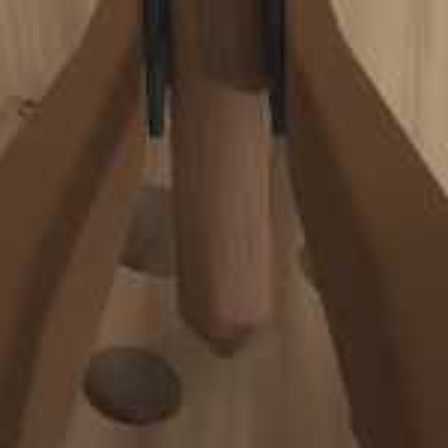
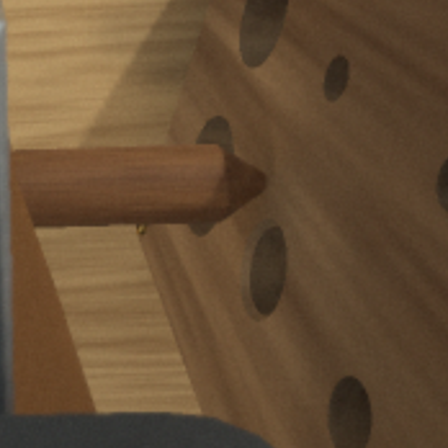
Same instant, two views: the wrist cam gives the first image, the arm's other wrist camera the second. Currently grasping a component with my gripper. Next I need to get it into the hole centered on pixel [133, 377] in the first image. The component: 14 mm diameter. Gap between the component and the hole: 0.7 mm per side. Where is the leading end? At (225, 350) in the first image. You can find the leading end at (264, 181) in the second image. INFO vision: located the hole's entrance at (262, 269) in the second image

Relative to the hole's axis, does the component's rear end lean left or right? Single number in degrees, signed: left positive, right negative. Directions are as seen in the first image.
+14
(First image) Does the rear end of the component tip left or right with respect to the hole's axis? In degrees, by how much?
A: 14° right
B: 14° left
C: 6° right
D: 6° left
B
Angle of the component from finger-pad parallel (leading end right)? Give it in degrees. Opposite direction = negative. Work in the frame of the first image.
0
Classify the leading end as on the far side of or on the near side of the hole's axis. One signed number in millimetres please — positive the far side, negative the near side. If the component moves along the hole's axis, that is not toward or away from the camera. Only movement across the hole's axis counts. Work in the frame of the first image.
+9
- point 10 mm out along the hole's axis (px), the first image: (146, 322)
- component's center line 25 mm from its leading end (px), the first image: (221, 210)
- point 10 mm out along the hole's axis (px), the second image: (207, 258)
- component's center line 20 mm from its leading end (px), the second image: (150, 184)
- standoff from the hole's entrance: 1 mm
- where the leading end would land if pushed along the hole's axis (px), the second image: (271, 183)
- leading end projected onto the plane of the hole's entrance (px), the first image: (222, 357)
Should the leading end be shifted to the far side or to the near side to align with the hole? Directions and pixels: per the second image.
near side
